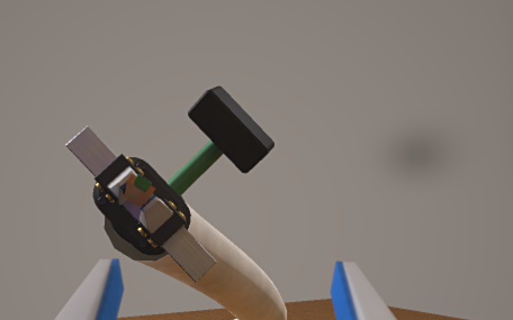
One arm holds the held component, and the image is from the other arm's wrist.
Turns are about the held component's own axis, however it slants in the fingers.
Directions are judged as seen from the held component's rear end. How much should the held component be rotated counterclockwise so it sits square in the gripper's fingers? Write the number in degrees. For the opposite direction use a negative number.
15.7
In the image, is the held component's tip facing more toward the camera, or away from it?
toward
